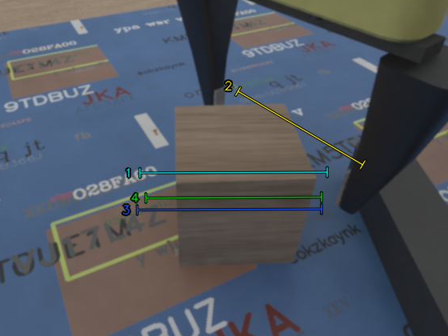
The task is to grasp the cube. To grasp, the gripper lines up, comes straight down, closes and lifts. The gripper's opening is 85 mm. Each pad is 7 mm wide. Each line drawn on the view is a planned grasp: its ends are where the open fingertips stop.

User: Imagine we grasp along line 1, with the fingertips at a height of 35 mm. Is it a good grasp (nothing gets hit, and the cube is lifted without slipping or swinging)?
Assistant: Yes.
